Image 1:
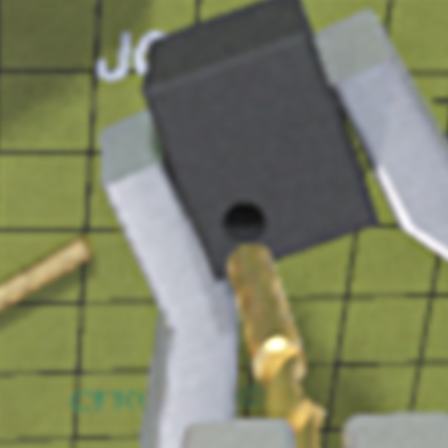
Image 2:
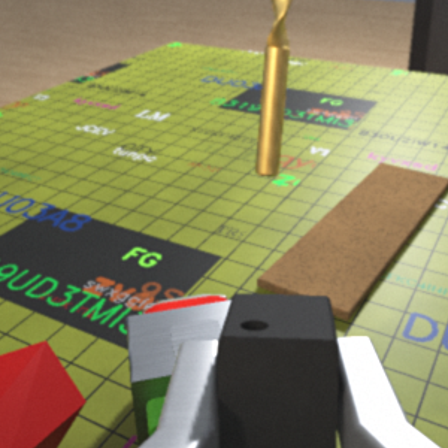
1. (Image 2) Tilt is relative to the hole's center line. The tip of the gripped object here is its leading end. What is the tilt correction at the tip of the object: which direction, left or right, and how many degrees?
Right, 4°
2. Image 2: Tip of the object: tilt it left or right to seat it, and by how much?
Right by 4°
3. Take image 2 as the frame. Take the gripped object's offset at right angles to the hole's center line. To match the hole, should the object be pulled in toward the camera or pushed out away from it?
Pulled in
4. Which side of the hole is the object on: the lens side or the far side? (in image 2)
the far side
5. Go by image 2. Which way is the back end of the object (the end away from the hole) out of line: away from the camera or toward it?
Toward it
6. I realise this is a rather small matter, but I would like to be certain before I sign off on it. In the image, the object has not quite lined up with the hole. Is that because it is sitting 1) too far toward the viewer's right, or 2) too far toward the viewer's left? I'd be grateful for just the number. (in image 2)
1
